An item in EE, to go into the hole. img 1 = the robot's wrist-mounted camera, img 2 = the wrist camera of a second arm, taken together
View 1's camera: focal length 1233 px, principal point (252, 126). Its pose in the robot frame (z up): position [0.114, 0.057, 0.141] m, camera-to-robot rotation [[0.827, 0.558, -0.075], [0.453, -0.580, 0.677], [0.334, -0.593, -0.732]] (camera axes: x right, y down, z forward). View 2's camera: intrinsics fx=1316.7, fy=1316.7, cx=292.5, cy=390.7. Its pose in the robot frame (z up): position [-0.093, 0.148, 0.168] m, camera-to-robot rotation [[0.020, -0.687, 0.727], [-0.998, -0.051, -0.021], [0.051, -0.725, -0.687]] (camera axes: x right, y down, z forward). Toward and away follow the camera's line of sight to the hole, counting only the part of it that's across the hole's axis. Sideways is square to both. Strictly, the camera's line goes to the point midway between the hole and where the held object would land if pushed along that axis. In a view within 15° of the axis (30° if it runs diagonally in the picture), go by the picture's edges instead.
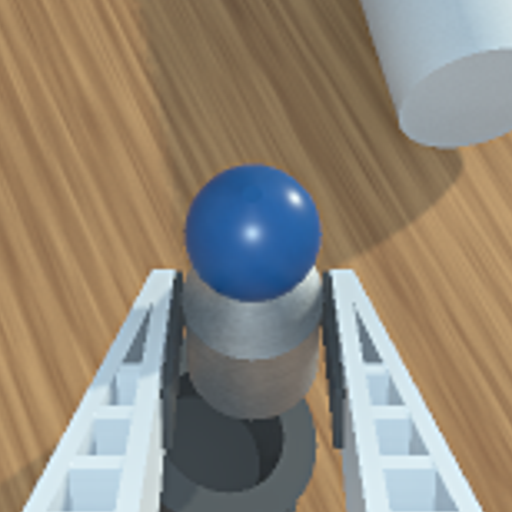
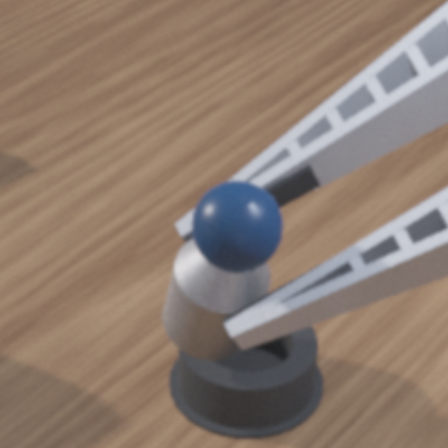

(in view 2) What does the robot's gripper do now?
Tilt the item's back end 9° to the left and 17° away from the viewer, pivoting on its leading end. Move the item 8.7 mm to the right and 1.4 mm away from the viewer. Then slide it straight in.
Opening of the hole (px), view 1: (221, 427)
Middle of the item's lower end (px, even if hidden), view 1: (252, 360)
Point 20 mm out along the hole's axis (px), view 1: (267, 366)
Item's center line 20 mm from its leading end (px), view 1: (252, 291)
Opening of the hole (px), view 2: (248, 341)
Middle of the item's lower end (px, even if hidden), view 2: (207, 321)
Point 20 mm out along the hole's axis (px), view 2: (250, 268)
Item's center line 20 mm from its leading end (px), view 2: (224, 269)
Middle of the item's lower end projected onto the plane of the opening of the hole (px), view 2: (207, 344)
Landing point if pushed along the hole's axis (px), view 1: (238, 379)
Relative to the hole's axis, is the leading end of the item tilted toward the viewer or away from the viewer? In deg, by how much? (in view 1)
12° away
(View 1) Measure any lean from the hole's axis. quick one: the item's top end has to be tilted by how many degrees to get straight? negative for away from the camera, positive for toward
-12°
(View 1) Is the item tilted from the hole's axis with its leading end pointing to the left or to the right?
Right
